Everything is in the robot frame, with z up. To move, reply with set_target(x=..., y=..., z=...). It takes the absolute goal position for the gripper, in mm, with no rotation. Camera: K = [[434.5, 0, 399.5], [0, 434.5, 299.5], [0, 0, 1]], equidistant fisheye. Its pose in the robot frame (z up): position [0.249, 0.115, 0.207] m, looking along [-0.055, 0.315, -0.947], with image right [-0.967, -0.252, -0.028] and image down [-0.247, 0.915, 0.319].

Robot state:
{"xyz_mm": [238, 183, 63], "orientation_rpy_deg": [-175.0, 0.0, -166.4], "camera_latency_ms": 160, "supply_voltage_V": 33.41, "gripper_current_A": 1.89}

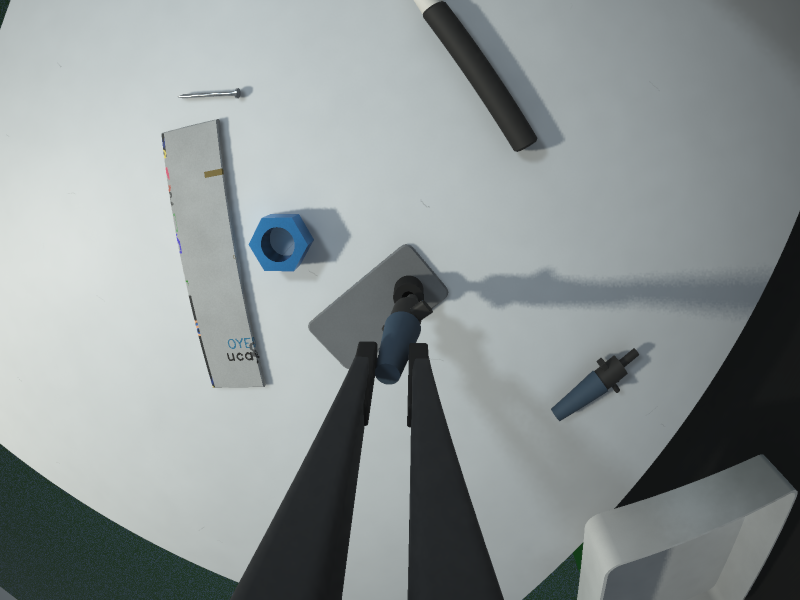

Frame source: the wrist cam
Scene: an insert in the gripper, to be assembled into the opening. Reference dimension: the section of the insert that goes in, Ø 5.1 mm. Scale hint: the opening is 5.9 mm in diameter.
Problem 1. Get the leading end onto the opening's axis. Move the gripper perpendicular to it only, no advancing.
set_target(x=240, y=183, z=63)
